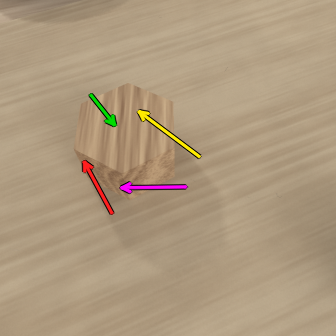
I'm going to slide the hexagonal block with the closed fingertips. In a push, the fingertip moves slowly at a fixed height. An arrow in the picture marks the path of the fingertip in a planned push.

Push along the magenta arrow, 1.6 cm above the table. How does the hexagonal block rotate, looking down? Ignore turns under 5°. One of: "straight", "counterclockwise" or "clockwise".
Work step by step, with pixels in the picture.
The push goes from [185, 186] to [122, 187].
In the picture, it goes mostly left.
The center of mass is at [128, 141].
The push's line passes below the center of mass.
Pushing left, below the center of mass, turns it clockwise.
Answer: clockwise
